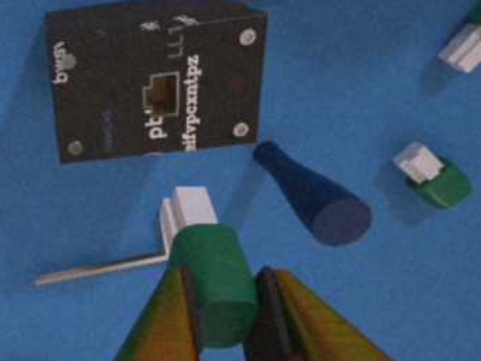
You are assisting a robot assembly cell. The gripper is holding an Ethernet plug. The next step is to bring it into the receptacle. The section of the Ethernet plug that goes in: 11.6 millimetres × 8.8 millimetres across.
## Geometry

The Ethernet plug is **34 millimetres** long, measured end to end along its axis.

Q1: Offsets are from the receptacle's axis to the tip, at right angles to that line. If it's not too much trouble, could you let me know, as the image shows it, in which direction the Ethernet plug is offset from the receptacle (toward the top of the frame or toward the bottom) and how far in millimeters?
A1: Toward the bottom of the frame, 14 mm

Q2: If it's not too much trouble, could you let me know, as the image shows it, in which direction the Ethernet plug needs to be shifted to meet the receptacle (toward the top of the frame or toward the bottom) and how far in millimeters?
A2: Toward the top of the frame, 14 mm

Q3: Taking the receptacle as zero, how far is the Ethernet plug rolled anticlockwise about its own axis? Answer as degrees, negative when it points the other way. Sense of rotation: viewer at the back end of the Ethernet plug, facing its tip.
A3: -6.3

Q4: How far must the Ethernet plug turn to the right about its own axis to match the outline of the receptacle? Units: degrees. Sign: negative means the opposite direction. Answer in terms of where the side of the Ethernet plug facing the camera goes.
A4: -6.3

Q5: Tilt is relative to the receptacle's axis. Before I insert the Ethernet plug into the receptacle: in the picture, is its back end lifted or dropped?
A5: Dropped

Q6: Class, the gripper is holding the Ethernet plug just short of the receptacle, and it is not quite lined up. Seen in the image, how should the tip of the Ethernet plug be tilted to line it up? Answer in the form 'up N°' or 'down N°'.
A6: down 15.3°
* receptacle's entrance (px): [164, 95]
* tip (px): [185, 205]
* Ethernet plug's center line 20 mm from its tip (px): [204, 269]
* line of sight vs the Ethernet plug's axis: 44.2 degrees
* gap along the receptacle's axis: 46 mm
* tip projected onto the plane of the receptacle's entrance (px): [149, 140]
